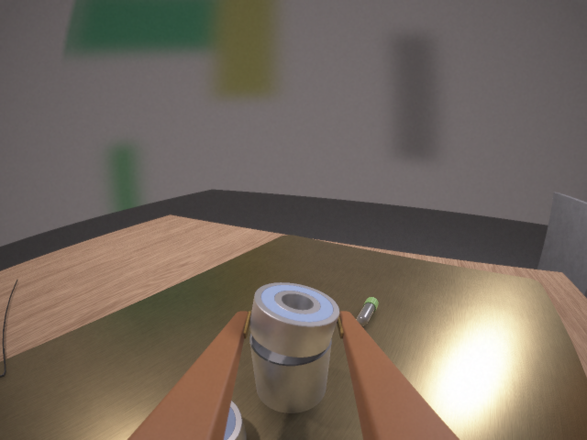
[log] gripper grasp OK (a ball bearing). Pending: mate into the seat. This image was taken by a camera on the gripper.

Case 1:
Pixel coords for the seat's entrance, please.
[290, 336]
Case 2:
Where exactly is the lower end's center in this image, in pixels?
[290, 330]
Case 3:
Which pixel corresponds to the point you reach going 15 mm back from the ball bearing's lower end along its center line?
[296, 308]
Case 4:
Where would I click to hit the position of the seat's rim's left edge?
[252, 336]
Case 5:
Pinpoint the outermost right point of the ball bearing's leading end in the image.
[329, 335]
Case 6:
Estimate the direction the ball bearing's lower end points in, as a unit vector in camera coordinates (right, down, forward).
[-0.20, 0.96, 0.18]
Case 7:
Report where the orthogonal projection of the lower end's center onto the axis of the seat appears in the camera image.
[290, 323]
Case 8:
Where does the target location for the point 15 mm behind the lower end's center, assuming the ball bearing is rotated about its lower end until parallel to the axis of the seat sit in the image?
[290, 308]
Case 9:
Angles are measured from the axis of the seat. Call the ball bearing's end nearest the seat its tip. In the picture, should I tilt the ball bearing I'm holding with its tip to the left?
No
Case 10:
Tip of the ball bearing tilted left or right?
Left
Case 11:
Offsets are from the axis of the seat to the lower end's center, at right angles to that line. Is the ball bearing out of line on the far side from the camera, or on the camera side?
On the camera side, 6.4 mm.
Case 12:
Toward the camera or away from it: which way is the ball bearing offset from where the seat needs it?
Toward
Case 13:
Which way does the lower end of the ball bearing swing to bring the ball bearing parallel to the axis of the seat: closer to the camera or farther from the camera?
Farther
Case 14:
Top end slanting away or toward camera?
away
